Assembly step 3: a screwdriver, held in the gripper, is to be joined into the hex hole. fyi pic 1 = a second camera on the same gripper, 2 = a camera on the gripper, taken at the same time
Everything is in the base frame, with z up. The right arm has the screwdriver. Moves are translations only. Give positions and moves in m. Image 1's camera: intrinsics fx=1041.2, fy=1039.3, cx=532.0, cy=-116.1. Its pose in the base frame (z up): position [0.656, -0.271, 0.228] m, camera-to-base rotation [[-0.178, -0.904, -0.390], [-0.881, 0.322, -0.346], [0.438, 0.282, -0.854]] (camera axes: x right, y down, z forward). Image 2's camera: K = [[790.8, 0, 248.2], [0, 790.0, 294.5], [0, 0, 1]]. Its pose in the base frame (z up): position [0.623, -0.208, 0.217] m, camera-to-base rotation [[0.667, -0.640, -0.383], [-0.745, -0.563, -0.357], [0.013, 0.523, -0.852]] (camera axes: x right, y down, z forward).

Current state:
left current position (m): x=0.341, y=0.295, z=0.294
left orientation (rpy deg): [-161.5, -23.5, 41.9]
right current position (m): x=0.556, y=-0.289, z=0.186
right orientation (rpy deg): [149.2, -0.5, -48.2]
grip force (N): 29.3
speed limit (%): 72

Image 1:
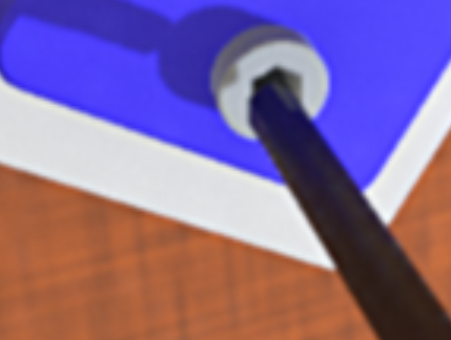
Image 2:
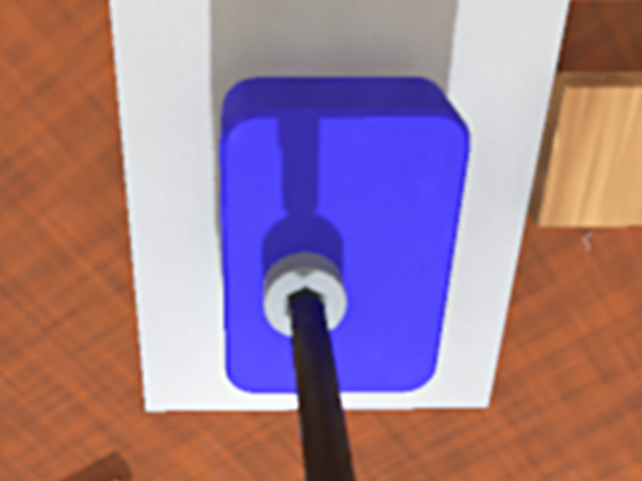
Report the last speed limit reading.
72%
